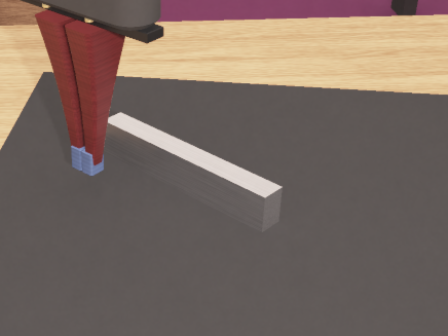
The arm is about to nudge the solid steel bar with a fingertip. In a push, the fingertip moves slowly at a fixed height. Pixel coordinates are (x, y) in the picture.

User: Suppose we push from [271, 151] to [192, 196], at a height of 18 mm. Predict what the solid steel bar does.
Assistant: It slides, and turns clockwise by about 35° (seen from above).

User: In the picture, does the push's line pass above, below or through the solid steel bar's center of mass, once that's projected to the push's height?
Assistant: Below it

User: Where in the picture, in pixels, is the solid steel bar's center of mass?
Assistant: [186, 168]

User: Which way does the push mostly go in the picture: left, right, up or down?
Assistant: left
